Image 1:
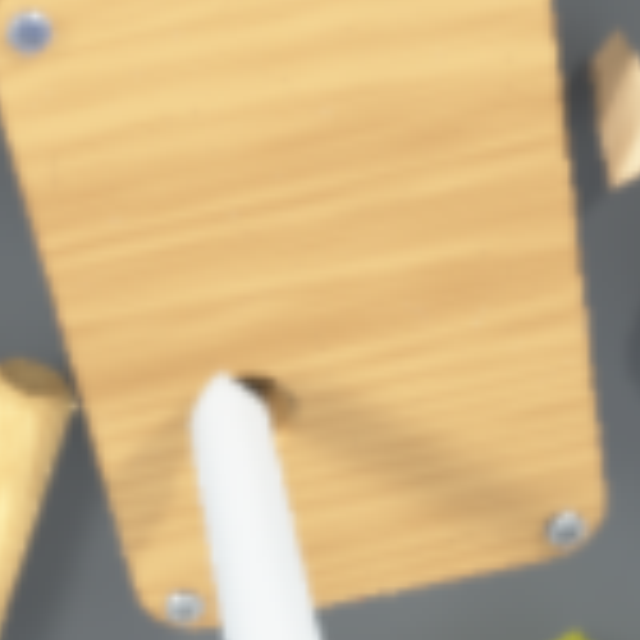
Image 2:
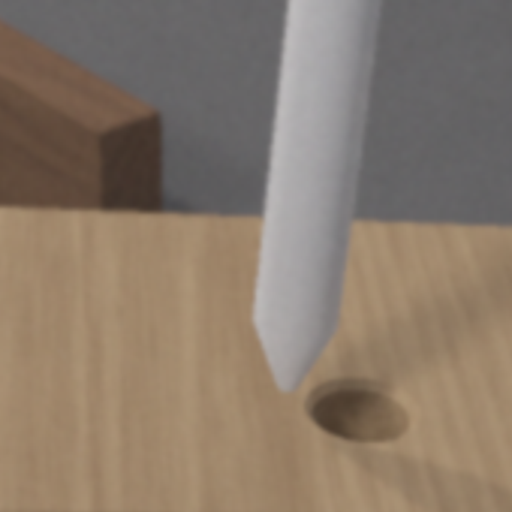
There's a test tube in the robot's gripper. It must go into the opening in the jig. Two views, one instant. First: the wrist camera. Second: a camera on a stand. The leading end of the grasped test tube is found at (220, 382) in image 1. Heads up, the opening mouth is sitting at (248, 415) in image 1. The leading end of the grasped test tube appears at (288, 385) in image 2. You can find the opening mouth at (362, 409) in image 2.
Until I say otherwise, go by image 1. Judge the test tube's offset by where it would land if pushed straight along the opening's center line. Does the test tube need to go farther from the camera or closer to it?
Farther from the camera, by 8.4 mm.
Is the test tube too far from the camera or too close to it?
Too close to the camera, by 8.4 mm.
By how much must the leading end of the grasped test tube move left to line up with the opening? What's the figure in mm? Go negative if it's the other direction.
-2.4
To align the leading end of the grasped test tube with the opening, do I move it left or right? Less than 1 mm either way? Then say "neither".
right
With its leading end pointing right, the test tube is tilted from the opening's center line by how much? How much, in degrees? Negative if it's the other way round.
0
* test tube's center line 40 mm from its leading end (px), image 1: (267, 619)
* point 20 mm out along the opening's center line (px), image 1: (271, 522)
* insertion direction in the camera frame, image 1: [-0.03, -0.49, 0.87]
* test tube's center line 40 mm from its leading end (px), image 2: (331, 33)
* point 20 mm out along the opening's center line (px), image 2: (385, 243)
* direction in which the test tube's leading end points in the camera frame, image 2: [-0.13, 0.92, 0.38]
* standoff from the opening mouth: 4.1 mm
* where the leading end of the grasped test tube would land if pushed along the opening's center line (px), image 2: (284, 419)
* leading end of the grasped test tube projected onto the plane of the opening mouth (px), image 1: (216, 362)
